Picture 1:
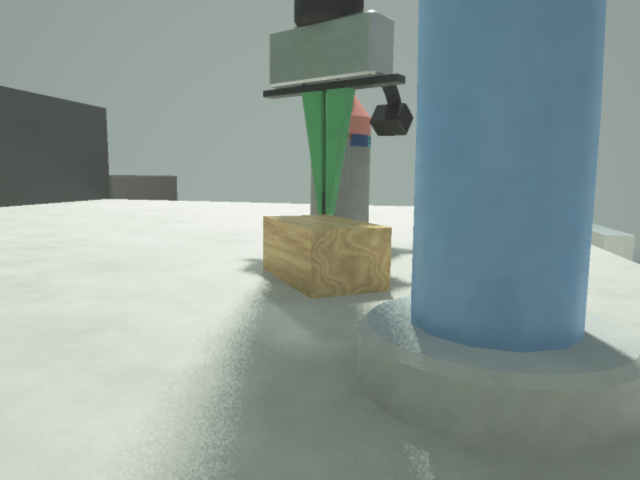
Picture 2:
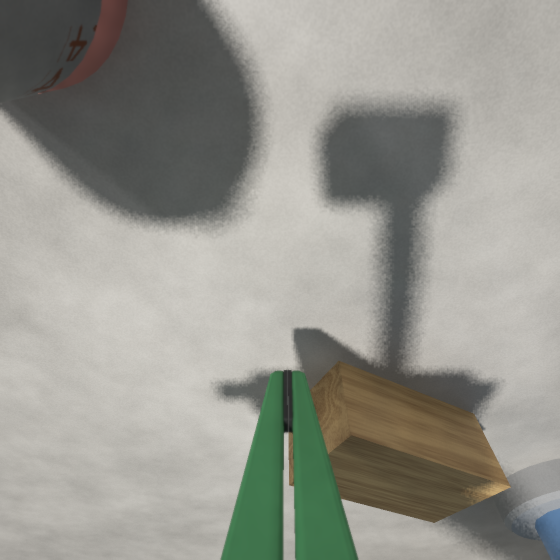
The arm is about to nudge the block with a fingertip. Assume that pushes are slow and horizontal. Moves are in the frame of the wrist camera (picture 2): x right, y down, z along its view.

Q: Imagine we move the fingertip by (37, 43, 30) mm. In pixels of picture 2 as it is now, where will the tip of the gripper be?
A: (369, 452)

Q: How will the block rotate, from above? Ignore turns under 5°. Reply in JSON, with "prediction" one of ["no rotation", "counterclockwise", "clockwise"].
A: {"prediction": "no rotation"}
